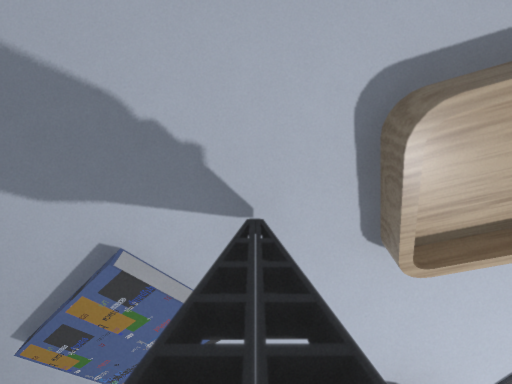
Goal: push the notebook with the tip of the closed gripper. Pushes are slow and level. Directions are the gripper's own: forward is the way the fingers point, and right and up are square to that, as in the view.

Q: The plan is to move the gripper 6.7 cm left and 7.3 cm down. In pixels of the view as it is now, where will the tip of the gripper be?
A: (154, 309)

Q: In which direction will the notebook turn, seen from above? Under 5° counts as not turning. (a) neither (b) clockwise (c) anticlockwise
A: a
